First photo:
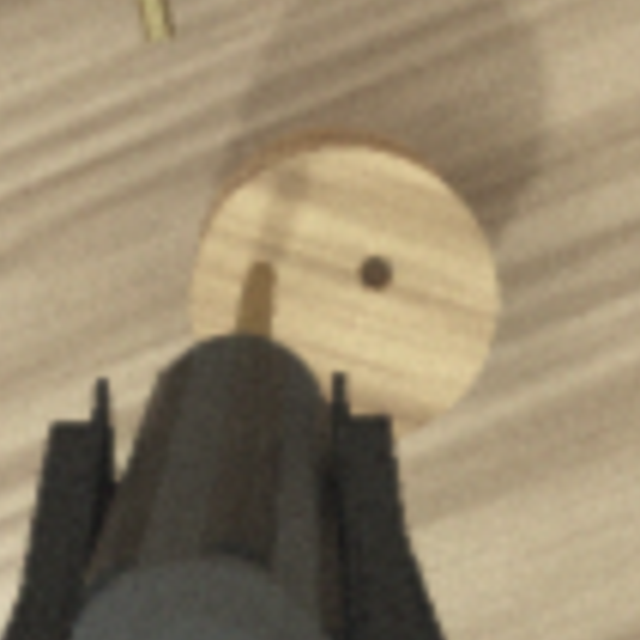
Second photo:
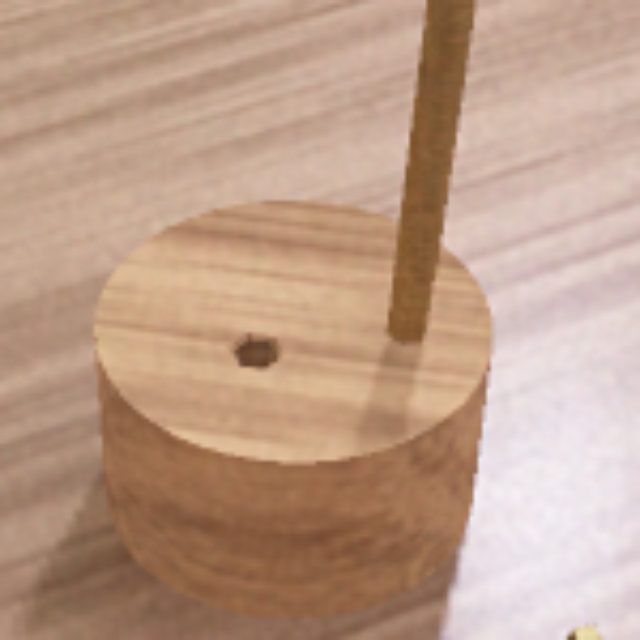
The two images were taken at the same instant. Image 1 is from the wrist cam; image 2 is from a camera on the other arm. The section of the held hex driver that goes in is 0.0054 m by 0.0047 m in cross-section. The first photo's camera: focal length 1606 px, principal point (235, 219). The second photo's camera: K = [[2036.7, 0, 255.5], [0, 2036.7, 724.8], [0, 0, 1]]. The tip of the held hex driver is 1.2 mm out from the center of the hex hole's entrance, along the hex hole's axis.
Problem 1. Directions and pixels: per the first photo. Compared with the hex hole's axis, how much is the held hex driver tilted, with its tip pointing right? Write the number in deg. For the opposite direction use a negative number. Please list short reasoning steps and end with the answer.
Tip at (261, 275)
50 mm back along its center line: (249, 352)
If it were straight, that would be at (263, 357)
The difference has a component of 14.0 px left
At about 7.38 px/mm, that's 14.0 / 7.38 = 1.9 mm
Its rear end leans asin(1.9 / 50) = 2° that way, so its tip points right
So: +2
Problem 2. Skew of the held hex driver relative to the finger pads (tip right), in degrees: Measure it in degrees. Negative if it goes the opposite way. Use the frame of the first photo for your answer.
+2
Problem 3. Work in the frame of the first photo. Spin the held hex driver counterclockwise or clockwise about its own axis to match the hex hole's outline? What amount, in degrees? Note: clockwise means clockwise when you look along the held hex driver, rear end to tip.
Hard to tell from this view: probably between 47° clockwise and 11° clockwise. I'd look again from closer, or from another side.
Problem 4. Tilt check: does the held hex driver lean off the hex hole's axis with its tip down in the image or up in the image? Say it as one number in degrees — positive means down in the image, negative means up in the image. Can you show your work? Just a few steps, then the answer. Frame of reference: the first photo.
Tip at (261, 275)
50 mm back along its center line: (249, 352)
If it were straight, that would be at (263, 357)
The difference has a component of 4.7 px up in the image
At about 7.21 px/mm, that's 4.7 / 7.21 = 0.7 mm
Its rear end leans asin(0.7 / 50) = 1° that way, so its tip points down in the image
So: +1
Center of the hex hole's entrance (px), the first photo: (376, 272)
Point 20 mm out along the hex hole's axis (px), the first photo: (386, 301)
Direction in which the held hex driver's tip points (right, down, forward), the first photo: [0.05, -0.17, 0.98]
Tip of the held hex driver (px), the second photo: (406, 333)
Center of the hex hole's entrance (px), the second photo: (256, 351)
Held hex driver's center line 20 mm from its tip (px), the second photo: (424, 204)
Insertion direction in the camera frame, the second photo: [-0.01, 0.63, 0.78]
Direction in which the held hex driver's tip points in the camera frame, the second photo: [-0.05, 0.62, 0.78]
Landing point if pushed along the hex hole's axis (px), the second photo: (405, 340)
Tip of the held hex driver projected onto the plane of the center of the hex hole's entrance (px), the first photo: (261, 274)
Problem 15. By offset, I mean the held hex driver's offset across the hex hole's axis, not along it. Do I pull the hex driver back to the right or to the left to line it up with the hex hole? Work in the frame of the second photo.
left
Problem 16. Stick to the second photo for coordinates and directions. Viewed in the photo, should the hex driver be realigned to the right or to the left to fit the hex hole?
Left
